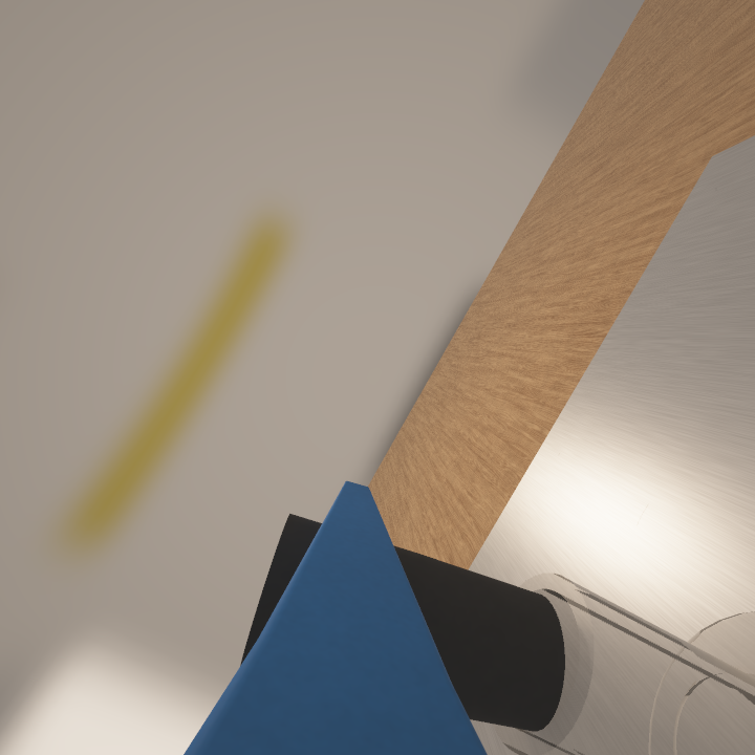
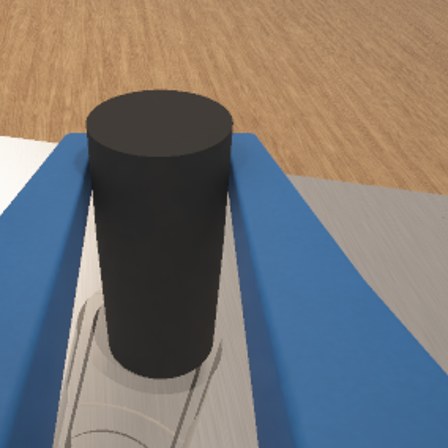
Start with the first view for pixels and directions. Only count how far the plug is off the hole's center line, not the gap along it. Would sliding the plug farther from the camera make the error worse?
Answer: No
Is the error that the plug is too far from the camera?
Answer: No
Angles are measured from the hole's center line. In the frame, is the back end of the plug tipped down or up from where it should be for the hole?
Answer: down
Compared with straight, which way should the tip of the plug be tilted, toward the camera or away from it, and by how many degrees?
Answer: Away from the camera, 6.8°
